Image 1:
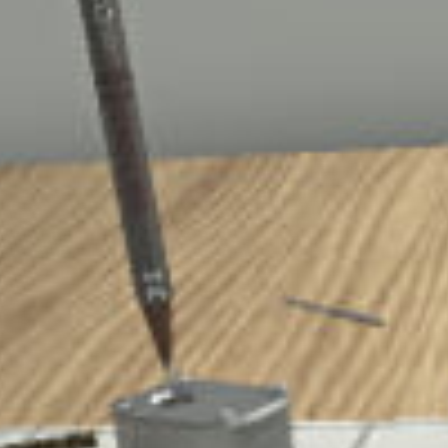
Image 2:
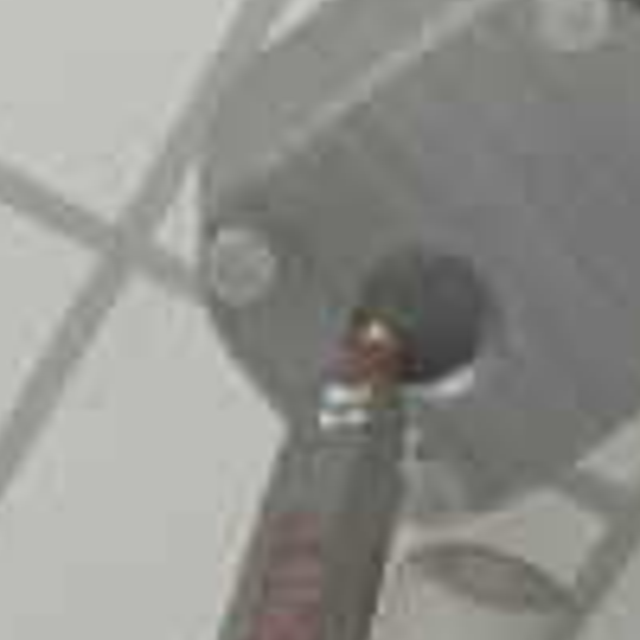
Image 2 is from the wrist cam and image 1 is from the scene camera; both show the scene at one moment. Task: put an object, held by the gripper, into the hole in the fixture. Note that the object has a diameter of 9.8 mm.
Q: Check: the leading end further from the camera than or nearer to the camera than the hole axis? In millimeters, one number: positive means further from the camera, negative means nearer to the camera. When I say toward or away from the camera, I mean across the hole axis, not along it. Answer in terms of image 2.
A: -1.2

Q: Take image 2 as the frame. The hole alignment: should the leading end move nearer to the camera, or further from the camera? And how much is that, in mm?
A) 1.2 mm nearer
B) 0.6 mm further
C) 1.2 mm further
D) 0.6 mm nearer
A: C

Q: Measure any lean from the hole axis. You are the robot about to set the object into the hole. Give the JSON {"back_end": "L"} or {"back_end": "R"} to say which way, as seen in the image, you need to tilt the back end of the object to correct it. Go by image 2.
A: {"back_end": "R"}

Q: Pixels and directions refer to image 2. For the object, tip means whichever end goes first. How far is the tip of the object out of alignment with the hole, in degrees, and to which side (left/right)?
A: 8.4 degrees, right

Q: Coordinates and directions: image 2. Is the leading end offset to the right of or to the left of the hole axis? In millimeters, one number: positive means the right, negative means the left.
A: -3.2

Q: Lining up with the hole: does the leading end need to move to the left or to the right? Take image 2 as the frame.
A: right
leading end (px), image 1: (171, 384)
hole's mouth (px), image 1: (173, 398)
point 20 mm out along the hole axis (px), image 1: (164, 322)
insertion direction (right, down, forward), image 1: [0.06, 0.93, 0.37]
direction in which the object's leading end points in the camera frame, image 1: [0.14, 0.96, 0.25]
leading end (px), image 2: (378, 329)
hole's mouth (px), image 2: (420, 325)
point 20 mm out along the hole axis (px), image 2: (437, 415)
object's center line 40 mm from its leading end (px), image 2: (320, 542)
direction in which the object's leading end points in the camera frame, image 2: [0.24, -0.36, 0.90]
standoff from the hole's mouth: 2.7 mm
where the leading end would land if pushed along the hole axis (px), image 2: (376, 318)
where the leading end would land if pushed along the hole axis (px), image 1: (172, 394)

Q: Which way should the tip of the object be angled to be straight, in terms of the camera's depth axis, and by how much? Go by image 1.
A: Away from the camera, 7.6°

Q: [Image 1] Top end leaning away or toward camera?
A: away
